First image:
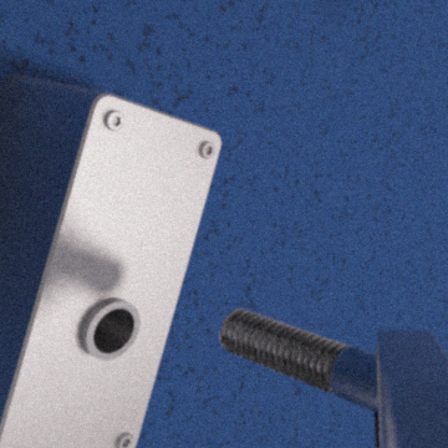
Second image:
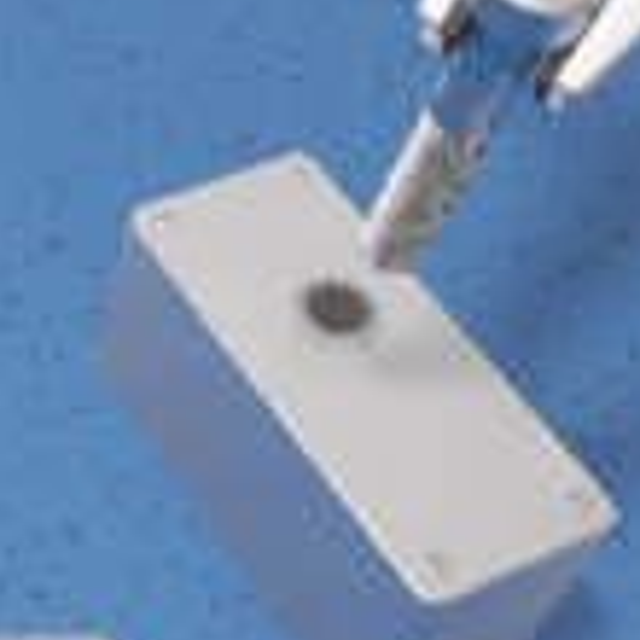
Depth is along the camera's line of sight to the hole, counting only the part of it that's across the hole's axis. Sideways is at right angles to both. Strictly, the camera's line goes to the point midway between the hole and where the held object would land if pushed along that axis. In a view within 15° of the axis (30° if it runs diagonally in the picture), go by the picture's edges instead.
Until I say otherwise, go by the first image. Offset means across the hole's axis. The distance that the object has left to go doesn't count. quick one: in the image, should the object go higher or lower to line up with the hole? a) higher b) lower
b

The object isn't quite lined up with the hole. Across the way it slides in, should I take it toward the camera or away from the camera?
toward

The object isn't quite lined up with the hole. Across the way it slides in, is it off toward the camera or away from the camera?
away

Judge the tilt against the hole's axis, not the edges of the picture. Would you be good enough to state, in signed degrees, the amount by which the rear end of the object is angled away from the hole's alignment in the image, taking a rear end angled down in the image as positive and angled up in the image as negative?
-3.2°
